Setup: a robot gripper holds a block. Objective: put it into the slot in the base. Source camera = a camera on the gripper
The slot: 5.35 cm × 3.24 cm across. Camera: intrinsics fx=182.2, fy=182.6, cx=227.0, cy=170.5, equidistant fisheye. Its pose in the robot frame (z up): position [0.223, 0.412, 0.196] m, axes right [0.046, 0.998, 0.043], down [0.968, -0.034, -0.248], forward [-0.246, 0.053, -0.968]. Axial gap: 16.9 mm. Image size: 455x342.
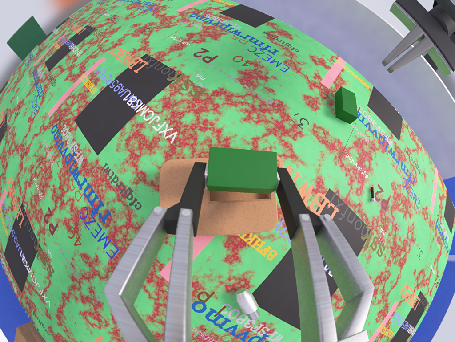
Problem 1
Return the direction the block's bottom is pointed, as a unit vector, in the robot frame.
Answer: [0.00, 0.00, -1.00]
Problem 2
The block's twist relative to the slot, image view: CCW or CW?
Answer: CW
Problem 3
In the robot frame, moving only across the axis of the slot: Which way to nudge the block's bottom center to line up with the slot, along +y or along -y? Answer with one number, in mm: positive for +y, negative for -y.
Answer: +1
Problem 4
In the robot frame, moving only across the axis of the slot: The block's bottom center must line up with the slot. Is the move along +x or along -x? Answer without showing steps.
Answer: +x
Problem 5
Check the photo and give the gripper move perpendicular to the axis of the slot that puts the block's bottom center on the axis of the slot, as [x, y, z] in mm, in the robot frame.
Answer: [2.4, 1.0, 0.0]
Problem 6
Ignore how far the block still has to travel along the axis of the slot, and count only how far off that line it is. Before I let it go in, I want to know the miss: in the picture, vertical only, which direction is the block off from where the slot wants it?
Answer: Up
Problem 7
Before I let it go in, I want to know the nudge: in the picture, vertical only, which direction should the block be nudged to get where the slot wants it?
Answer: Down
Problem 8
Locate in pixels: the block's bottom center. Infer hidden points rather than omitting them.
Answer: [239, 175]
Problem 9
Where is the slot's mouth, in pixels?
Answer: [239, 181]
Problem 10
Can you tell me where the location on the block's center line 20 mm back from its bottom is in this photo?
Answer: [243, 168]
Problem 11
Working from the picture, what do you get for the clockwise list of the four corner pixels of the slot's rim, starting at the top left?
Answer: [208, 165], [266, 163], [269, 198], [209, 201]
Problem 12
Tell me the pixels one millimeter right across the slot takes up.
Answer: 1.1
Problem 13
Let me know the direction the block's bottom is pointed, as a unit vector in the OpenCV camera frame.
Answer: [-0.04, 0.25, 0.97]
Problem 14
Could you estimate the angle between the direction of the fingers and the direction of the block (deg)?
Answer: 48 deg
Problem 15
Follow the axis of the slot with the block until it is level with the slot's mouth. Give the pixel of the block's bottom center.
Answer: [237, 179]
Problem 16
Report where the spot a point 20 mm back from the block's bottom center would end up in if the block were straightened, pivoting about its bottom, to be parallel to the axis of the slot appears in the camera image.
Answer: [243, 168]
